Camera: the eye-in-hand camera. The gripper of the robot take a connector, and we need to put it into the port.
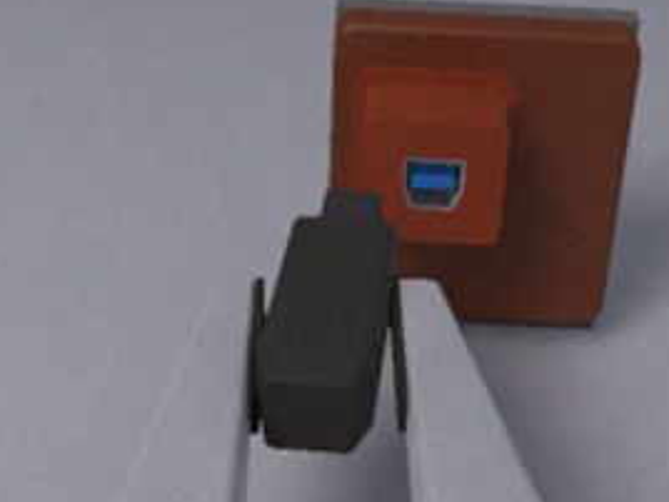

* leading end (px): (354, 211)
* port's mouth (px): (433, 184)
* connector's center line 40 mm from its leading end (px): (317, 378)
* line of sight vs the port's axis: 30 deg
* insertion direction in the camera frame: [0.04, -0.52, 0.85]
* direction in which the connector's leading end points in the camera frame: [0.11, -0.52, 0.85]
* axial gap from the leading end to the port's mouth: 10 mm
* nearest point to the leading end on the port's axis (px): (433, 218)
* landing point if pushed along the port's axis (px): (356, 177)
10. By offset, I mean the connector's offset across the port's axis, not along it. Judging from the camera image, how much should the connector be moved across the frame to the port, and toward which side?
12 mm toward the right
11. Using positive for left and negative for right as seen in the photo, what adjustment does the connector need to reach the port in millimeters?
-12 mm
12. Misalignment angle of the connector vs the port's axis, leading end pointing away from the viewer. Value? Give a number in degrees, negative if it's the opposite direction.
0
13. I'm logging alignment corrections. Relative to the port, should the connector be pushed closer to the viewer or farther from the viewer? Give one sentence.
It should be pushed farther from the viewer.
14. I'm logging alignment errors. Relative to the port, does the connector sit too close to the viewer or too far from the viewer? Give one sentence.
It sits too close to the viewer.
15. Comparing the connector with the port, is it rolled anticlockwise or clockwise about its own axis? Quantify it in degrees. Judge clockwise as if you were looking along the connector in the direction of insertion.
anticlockwise, 2 deg
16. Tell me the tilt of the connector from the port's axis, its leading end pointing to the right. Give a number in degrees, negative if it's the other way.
4
